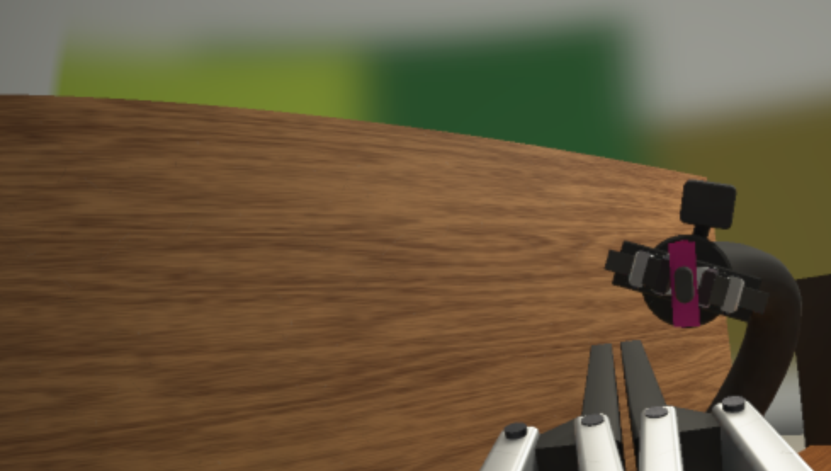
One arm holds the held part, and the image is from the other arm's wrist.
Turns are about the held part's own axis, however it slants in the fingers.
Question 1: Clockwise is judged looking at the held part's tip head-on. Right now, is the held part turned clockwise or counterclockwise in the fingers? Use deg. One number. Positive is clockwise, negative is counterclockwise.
-19

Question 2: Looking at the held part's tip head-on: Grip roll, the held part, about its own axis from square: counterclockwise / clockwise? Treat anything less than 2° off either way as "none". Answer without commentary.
counterclockwise

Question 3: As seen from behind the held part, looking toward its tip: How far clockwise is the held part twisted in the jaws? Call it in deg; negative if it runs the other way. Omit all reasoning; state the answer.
19

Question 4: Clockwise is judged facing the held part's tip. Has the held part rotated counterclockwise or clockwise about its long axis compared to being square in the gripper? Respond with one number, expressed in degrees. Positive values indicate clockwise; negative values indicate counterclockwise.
-19
